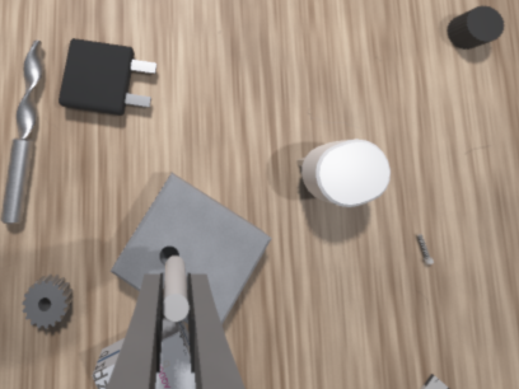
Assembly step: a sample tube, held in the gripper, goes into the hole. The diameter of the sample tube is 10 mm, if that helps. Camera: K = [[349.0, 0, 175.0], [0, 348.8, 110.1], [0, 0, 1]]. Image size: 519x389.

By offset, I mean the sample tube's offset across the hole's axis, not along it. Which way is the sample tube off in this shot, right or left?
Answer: It's off to the right.

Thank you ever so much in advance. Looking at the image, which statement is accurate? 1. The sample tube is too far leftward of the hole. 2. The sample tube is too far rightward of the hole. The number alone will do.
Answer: 2

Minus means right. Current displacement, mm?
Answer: -3.3 mm
